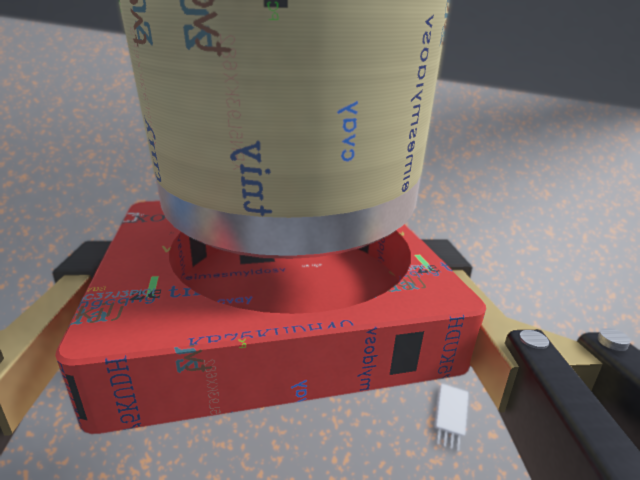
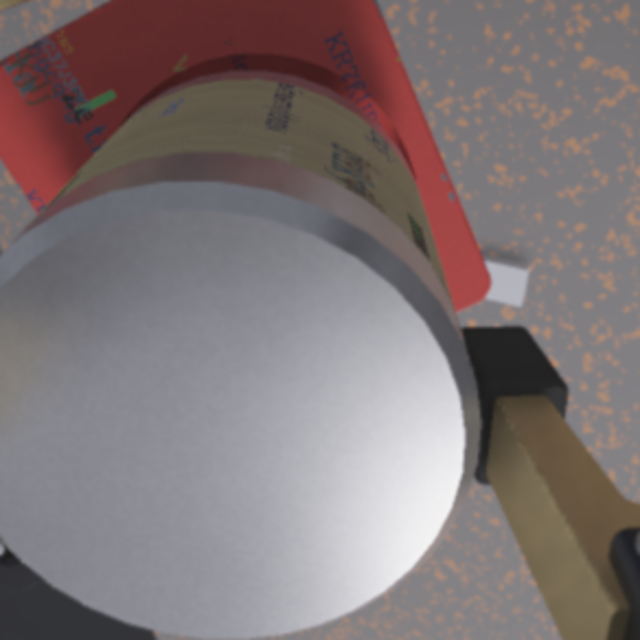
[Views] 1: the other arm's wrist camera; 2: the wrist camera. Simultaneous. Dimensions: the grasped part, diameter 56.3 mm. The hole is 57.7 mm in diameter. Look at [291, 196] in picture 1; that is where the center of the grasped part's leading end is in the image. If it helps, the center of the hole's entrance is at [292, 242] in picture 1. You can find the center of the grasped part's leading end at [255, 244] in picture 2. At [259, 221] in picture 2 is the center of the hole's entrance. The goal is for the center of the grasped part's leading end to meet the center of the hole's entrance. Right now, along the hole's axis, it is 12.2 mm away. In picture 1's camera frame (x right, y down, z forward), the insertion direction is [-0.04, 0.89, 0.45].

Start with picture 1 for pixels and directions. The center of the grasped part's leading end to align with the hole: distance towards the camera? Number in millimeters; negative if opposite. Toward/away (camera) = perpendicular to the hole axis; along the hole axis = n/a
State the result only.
0
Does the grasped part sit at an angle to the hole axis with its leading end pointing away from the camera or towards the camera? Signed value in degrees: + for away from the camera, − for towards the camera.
4
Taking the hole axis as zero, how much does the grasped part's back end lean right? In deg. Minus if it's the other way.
-1
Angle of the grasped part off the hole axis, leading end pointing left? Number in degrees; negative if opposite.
-1
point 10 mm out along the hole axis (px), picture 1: [293, 204]
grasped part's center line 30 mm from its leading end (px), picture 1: [289, 53]
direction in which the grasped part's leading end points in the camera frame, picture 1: [-0.02, 0.86, 0.51]
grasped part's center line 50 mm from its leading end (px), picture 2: [221, 397]
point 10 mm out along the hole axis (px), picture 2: [259, 241]
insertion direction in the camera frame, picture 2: [-0.05, -0.46, 0.89]
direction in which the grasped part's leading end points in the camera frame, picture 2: [0.03, -0.46, 0.89]
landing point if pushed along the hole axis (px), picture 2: [255, 220]
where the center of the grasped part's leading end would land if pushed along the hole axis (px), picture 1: [291, 242]
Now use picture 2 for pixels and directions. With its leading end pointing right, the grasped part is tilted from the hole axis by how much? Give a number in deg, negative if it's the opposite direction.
5
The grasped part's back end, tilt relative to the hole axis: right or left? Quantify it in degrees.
left, 5 degrees
